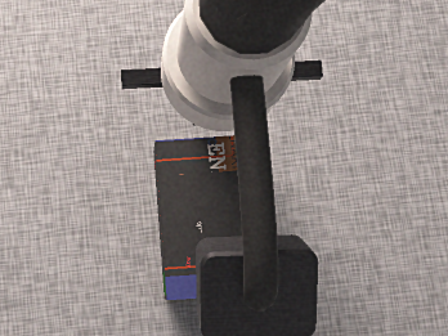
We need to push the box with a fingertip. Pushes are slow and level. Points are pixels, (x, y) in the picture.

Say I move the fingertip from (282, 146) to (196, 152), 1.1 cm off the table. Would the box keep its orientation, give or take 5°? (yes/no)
no

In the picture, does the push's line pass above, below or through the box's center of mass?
Above it

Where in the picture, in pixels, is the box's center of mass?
(210, 217)
